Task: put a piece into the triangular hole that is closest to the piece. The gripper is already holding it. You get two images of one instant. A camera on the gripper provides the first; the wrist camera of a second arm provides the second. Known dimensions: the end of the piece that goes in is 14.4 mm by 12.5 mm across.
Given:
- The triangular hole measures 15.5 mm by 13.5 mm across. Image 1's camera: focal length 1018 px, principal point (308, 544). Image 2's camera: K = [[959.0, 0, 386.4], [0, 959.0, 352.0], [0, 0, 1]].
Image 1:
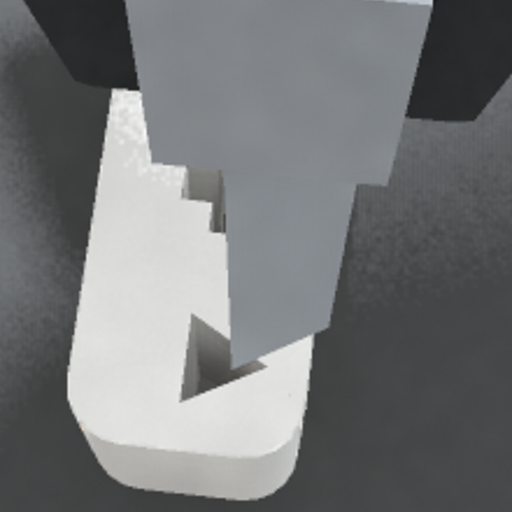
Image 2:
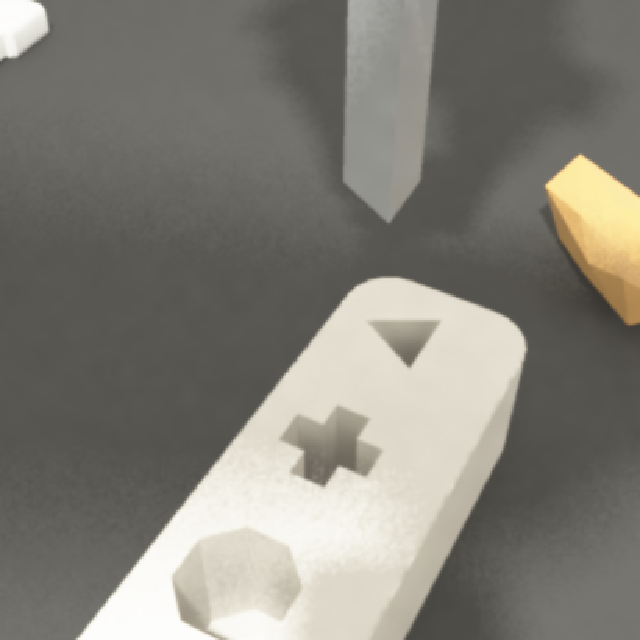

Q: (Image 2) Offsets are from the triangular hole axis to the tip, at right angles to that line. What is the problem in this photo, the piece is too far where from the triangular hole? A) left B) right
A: A
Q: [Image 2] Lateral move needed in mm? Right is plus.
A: 6.3 mm
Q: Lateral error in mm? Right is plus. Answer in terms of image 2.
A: -6.3 mm
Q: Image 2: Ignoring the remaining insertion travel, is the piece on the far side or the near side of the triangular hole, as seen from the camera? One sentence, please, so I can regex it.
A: It is on the far side.
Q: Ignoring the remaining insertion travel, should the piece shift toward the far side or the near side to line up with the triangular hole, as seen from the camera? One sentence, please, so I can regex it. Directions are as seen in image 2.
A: It should shift toward the near side.
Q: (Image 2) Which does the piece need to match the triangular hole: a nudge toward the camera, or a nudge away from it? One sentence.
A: It needs a nudge toward the camera.
